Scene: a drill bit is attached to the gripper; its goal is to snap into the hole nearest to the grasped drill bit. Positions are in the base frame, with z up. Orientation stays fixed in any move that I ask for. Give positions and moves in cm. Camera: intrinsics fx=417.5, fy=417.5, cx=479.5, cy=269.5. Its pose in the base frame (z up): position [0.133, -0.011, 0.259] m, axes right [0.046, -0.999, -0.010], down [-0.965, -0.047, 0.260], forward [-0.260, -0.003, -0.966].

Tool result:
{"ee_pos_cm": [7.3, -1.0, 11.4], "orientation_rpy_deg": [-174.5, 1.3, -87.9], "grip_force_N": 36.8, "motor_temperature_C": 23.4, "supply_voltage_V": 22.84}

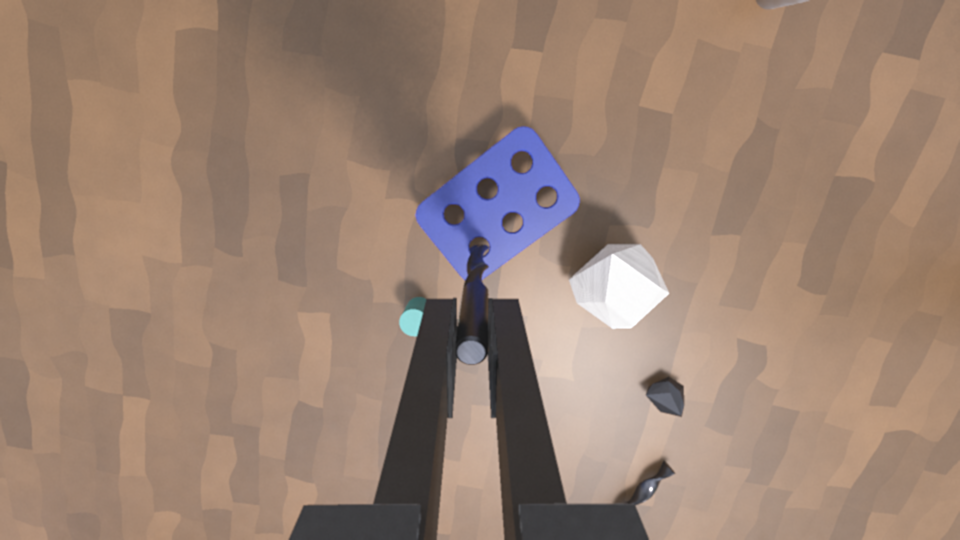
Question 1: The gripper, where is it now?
[7.3, -1.0, 11.4]
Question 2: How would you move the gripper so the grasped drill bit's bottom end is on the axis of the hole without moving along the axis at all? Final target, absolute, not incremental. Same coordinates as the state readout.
[7.3, -1.0, 11.4]
